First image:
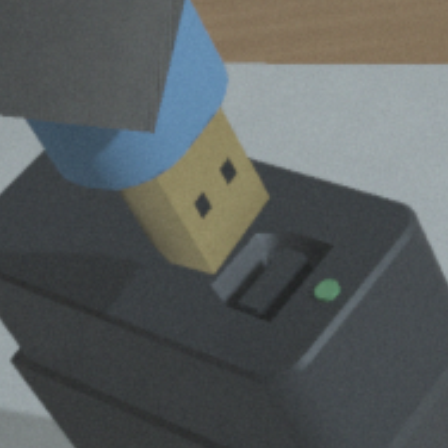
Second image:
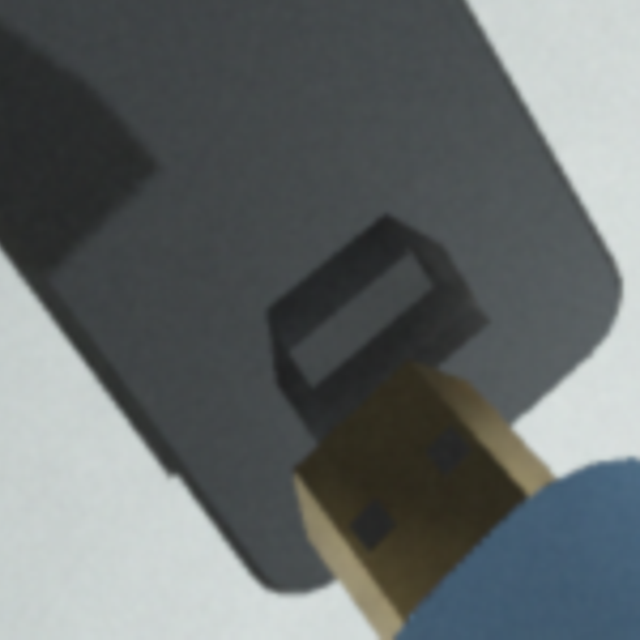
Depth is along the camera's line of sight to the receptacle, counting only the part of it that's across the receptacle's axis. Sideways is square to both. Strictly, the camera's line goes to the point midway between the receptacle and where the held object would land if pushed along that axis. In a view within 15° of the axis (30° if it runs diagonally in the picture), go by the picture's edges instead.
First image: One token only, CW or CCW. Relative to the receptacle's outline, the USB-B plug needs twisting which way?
CW

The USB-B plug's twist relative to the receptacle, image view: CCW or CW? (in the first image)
CCW

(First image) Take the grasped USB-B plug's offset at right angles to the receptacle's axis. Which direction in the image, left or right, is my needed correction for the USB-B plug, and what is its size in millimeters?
Right, 2 mm

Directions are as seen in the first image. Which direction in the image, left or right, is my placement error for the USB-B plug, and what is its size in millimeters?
Left, 2 mm

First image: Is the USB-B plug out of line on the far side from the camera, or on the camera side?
On the camera side, 2 mm.

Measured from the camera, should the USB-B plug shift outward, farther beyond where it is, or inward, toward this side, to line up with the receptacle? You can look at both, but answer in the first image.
Outward

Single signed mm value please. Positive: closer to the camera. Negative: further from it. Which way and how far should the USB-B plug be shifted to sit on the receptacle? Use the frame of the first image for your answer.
-2

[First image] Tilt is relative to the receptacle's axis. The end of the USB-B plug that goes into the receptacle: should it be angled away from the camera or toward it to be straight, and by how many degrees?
Toward the camera, 2.9°
